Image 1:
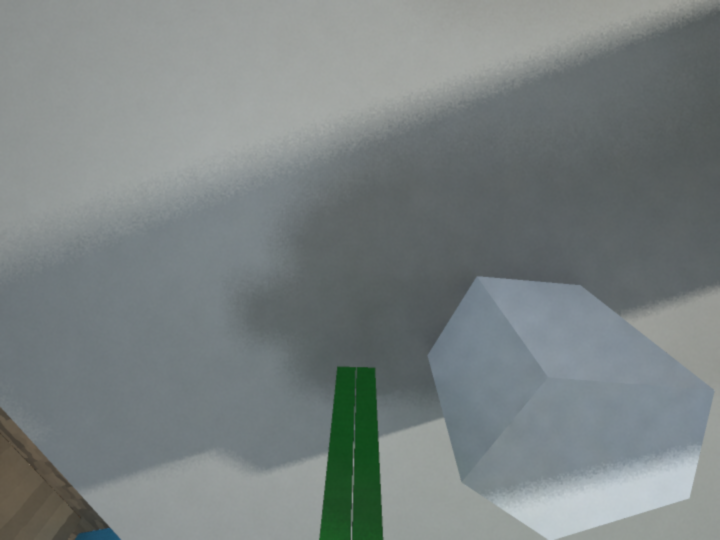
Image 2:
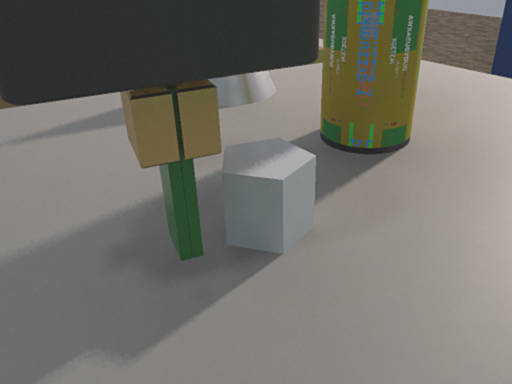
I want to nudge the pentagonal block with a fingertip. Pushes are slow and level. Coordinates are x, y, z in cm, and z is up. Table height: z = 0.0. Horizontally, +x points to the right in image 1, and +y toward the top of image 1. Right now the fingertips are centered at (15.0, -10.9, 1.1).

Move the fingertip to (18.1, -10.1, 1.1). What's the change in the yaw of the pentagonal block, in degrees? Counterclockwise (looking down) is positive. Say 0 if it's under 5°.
0

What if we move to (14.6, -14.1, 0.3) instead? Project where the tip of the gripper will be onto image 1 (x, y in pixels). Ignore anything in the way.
(344, 449)
